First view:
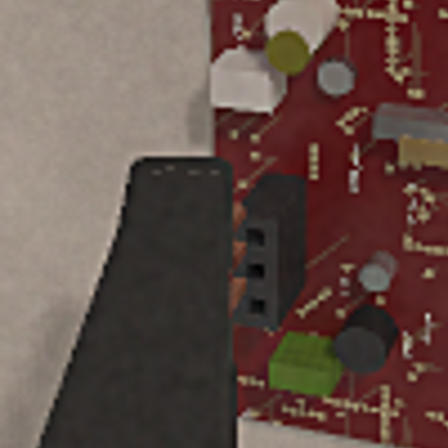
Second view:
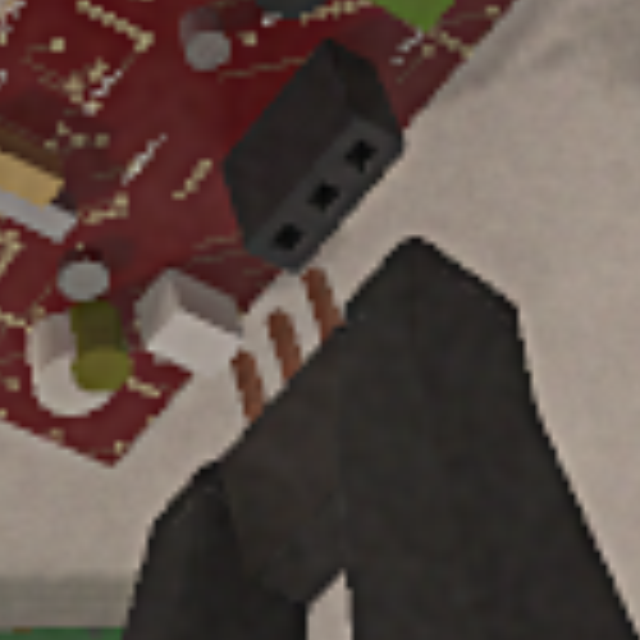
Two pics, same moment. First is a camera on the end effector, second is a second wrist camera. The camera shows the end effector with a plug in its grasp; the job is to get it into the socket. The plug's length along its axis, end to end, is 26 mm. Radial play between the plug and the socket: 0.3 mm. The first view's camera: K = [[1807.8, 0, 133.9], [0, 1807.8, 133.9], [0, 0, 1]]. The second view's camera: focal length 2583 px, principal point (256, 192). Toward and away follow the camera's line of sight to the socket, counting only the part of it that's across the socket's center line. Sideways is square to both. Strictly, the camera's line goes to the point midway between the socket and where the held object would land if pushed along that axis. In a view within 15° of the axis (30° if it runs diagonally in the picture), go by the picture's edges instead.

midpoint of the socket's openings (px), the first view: (254, 273)
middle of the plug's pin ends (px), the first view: (240, 246)
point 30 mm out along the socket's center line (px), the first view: (168, 399)
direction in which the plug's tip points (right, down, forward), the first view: [0.38, -0.42, 0.82]
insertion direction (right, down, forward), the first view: [0.38, -0.41, 0.83]
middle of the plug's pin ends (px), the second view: (277, 316)
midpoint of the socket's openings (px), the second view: (325, 198)
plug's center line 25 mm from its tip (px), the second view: (339, 516)
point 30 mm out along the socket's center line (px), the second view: (405, 427)
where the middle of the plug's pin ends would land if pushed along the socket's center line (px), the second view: (259, 260)
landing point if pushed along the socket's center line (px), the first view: (261, 217)

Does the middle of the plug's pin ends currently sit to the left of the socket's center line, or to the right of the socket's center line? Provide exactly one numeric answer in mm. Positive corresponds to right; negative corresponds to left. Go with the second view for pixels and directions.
-7.1

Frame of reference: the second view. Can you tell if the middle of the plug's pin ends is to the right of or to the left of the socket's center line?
left

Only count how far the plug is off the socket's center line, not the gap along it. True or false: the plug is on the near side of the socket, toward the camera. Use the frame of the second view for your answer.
False

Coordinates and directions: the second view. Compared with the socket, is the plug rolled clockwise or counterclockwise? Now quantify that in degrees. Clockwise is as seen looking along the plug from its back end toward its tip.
0°
